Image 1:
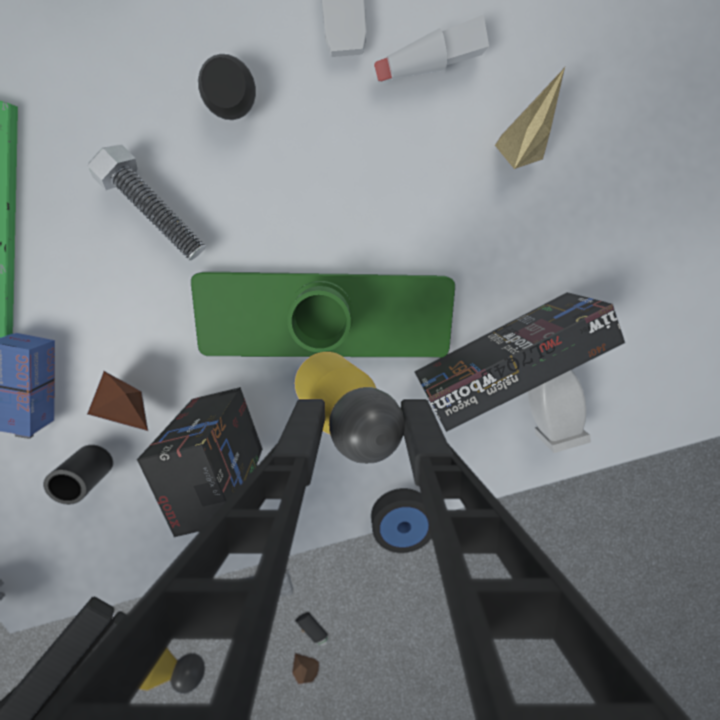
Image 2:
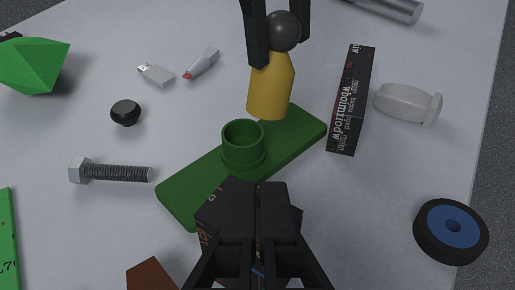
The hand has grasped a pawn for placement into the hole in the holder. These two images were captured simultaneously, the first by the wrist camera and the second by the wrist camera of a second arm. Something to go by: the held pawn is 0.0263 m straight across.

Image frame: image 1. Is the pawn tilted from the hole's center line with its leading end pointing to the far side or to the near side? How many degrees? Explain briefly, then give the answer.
Leading end at (324, 381)
50 mm back along its center line: (366, 424)
If it were straight, that would be at (318, 439)
The difference has a component of 18.6 px to the near side
At about 2.9 px/mm, that's 18.6 / 2.9 = 6.4 mm
Its rear end leans asin(6.4 / 50) = 7° that way, so its leading end points to the far side
Answer: far side, 7°
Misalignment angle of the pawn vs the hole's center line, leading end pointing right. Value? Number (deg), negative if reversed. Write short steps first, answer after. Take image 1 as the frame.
Leading end at (324, 381)
50 mm back along its center line: (366, 424)
If it were straight, that would be at (318, 439)
The difference has a component of 44.4 px right
At about 3.21 px/mm, that's 44.4 / 3.21 = 13.8 mm
Its rear end leans asin(13.8 / 50) = 16° that way, so its leading end points left
Answer: -16
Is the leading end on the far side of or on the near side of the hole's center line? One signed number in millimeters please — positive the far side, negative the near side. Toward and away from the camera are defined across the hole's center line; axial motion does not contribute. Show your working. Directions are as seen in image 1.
Image 1: leading end at (324, 381), hole at (319, 322)
Image 2: leading end at (265, 111), hole at (242, 132)
Let g be the gap along the axis, d the offset away from image 1's camera, and s the offset to the right in image 1
s ≈ 7.0 mm
In image 1 it looks 24.1 mm out along the axis: 0.22 g + 0.97 d - 0.08 s = 24.1
In image 2 it looks 12.9 mm out along the axis: 0.72 g - 0.6 d + 0.35 s = 12.9
Solving: g = 30.0 mm, d = 18.6 mm
Answer: 18.6
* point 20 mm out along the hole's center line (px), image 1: (316, 331)
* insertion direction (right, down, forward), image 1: [-0.05, -0.30, 0.95]
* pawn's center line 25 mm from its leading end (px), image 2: (272, 74)
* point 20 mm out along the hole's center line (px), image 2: (241, 111)
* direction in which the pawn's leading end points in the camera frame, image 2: [-0.16, 0.85, 0.50]
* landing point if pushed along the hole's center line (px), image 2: (265, 144)
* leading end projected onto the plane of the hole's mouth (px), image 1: (327, 360)
